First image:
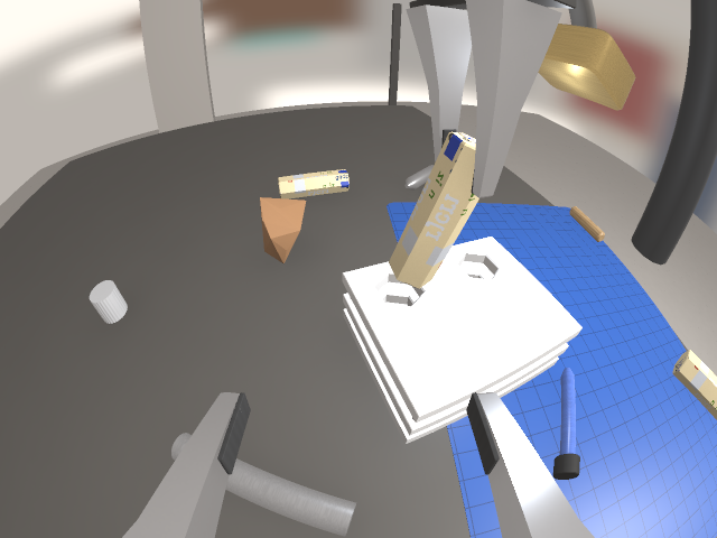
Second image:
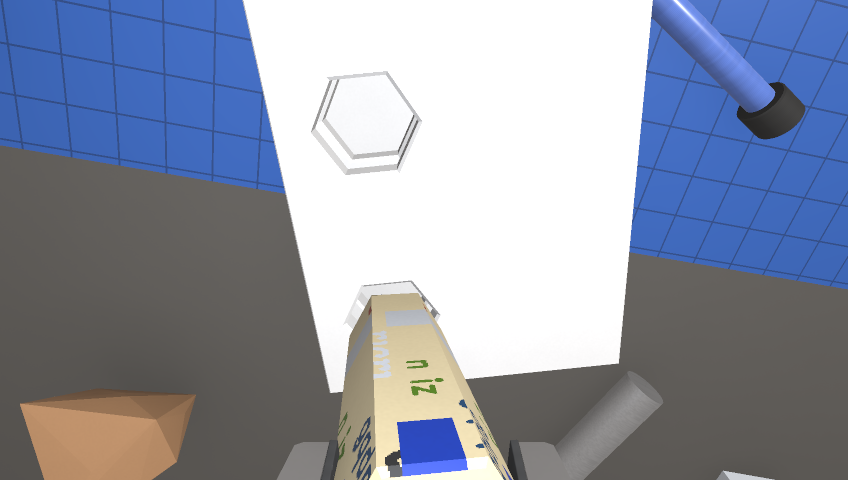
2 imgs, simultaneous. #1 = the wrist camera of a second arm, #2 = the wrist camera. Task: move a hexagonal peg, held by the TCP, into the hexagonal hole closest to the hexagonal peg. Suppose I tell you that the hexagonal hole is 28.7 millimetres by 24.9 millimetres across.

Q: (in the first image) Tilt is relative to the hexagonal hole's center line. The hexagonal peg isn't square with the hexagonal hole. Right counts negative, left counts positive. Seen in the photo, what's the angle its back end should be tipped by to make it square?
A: 16°
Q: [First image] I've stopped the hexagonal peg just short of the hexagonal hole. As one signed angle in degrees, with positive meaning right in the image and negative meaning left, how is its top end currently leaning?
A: 16°
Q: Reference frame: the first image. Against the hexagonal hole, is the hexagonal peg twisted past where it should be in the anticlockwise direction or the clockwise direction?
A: clockwise
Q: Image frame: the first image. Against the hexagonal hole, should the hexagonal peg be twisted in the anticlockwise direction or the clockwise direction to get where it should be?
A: anticlockwise
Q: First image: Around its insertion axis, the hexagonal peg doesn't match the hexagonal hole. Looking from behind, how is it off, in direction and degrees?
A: Clockwise by 5°
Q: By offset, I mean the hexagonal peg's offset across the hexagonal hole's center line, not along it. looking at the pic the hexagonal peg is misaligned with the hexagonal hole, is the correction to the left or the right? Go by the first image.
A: to the left
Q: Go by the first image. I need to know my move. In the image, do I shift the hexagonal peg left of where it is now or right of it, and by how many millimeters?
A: Left of it, 4.5 mm
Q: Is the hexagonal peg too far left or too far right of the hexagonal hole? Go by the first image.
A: right
